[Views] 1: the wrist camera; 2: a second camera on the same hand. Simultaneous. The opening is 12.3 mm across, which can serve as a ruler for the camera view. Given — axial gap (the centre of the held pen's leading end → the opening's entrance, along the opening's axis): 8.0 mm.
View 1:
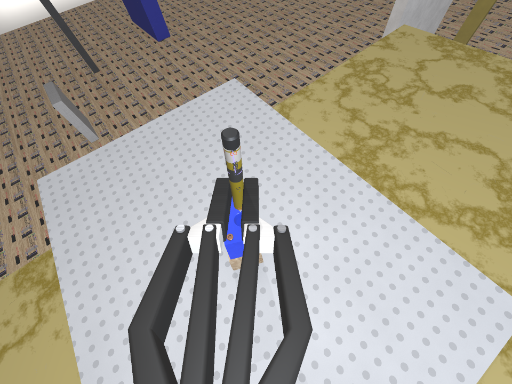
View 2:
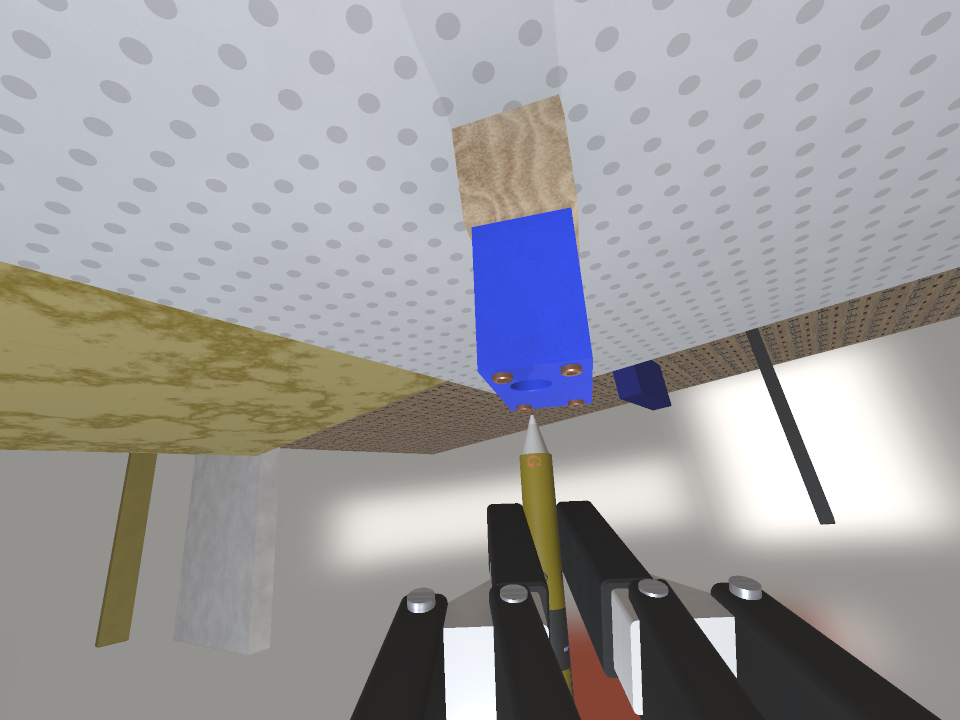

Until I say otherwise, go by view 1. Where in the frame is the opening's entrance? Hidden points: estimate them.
(241, 219)
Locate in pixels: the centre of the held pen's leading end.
(240, 211)
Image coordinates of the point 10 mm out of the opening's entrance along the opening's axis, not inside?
(240, 214)
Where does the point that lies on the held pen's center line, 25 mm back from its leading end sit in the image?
(238, 196)
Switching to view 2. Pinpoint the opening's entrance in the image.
(531, 385)
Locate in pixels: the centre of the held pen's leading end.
(532, 415)
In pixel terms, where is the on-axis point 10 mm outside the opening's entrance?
(534, 419)
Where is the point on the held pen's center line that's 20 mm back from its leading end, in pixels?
(537, 485)
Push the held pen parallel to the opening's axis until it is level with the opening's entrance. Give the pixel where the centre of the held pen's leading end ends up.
(530, 389)
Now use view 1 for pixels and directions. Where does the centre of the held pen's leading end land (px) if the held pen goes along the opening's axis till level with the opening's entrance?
(241, 215)
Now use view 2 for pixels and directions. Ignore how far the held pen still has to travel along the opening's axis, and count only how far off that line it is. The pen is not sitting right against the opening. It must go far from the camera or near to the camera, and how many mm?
Near to the camera, by 3.8 mm.
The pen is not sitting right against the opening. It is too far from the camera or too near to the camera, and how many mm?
Too far from the camera, by 3.8 mm.
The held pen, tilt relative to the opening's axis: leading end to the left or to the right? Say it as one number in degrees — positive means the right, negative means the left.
0
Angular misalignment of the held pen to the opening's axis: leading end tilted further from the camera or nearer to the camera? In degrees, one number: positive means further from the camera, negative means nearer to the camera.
0
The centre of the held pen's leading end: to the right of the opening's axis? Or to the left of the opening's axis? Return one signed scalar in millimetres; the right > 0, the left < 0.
-0.4
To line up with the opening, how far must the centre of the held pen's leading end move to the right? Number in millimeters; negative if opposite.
0.4
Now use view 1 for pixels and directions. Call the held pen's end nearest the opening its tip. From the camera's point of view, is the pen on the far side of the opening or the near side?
The far side
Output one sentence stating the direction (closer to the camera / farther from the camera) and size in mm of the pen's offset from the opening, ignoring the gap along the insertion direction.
The pen is 3.8 mm farther from the camera.
